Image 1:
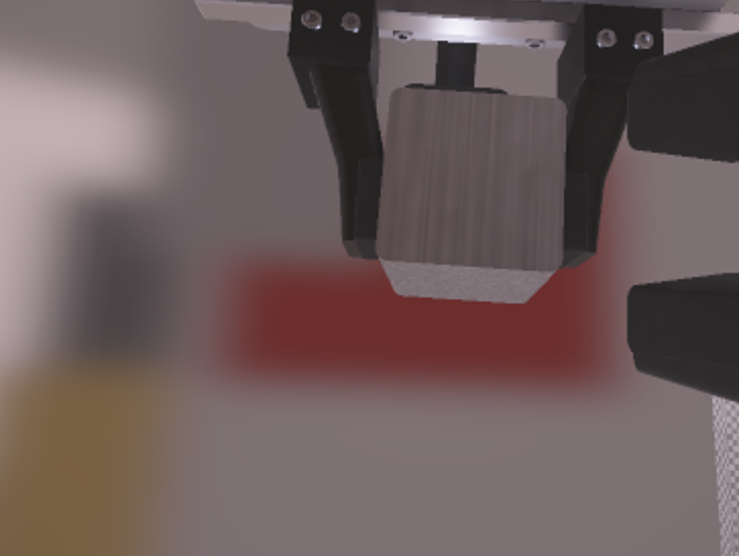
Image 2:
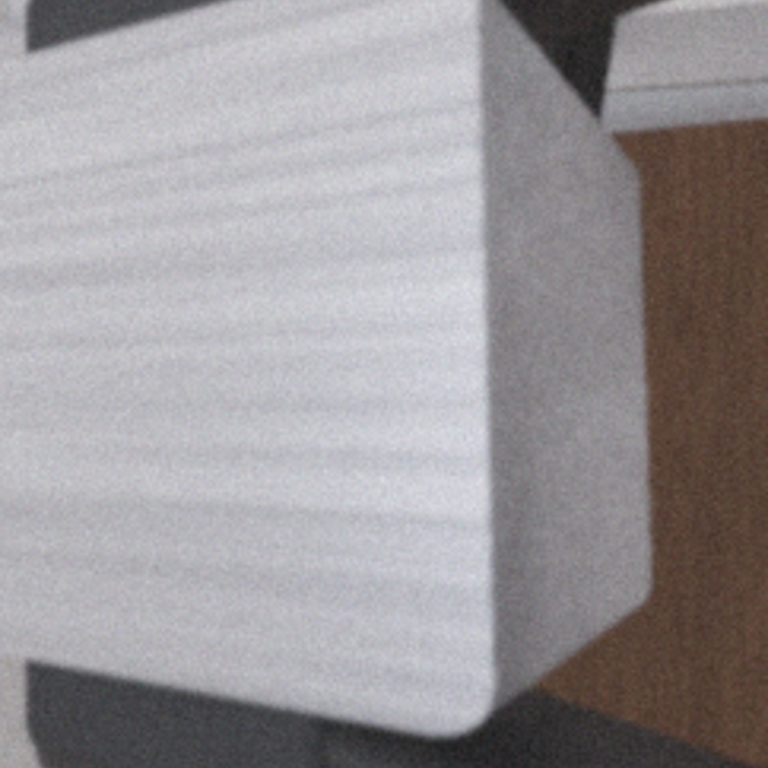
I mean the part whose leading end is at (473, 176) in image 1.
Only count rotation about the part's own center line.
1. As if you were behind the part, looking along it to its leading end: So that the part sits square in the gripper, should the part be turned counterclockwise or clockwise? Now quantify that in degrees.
clockwise, 2 degrees

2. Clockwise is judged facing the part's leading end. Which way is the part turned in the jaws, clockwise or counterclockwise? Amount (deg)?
clockwise, 2 degrees

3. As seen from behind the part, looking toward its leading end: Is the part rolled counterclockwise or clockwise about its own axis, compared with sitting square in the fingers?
counterclockwise
